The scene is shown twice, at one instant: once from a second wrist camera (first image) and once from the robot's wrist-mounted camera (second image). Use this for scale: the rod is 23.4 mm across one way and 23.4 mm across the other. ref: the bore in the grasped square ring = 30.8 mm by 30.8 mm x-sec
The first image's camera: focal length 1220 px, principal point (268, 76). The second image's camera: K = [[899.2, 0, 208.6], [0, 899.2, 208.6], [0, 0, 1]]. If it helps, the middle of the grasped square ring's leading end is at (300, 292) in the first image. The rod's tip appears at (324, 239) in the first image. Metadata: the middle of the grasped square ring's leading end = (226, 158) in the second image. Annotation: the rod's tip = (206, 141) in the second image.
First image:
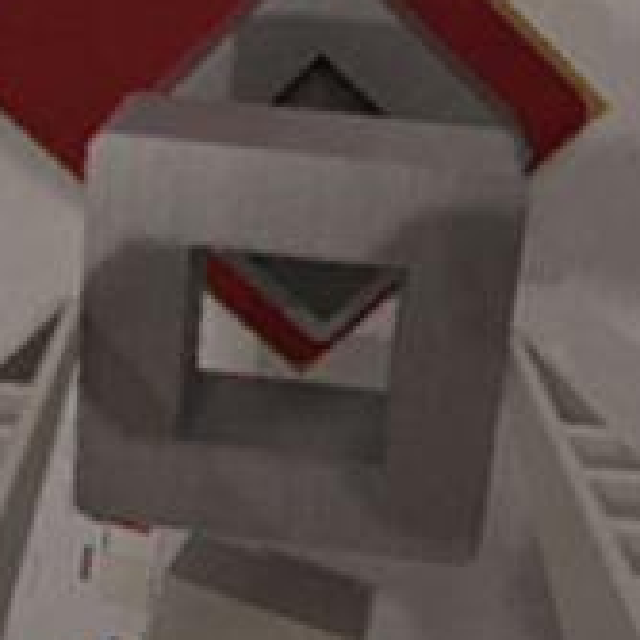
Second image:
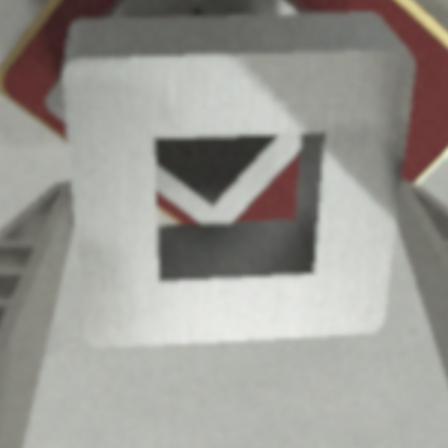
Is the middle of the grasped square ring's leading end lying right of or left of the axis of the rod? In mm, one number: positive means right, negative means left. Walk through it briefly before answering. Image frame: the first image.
Leading end at (300, 292), rod at (324, 239)
Gap along the axis ≈ 15.4 mm
Pushed straight on, it lands at (300, 248)
Its miss has a component of 23.9 px left
Scale that way ≈ 5.83 px/mm
Offset = 23.9 / 5.83 = 4.1 mm
Answer: -4.1

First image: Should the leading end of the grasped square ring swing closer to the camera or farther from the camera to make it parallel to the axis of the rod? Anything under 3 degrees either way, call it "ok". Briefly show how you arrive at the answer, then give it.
Leading end at (300, 292)
20 mm back along its center line: (290, 350)
If it were straight, that would be at (299, 360)
The difference has a component of 9.3 px closer to the camera
At about 6.06 px/mm, that's 9.3 / 6.06 = 1.5 mm
Its tail end leans asin(1.5 / 20) = 4° that way, so its leading end points farther from the camera
Answer: Closer

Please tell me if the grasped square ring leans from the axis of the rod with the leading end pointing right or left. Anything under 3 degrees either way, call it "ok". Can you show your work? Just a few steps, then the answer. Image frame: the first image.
Leading end at (300, 292)
20 mm back along its center line: (290, 350)
If it were straight, that would be at (299, 360)
The difference has a component of 9.5 px left
At about 6.93 px/mm, that's 9.5 / 6.93 = 1.4 mm
Its tail end leans asin(1.4 / 20) = 4° that way, so its leading end points right
Answer: Right
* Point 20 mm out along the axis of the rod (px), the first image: (326, 296)
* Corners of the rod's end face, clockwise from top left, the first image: (227, 239), (324, 149), (420, 239), (323, 324)
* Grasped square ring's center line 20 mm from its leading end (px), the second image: (237, 205)
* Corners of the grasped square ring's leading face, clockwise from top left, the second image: (67, 19), (384, 11), (357, 273), (87, 286)
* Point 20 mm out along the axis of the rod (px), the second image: (207, 176)
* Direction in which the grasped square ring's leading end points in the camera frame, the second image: [-0.09, -0.49, 0.87]
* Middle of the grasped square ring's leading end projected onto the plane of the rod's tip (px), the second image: (223, 131)

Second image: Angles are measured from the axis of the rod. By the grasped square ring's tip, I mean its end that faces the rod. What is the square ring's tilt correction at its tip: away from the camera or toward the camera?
The tip needs 4° away from the camera.

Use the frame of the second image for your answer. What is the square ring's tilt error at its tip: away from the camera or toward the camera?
The tip is off by 4° toward the camera.
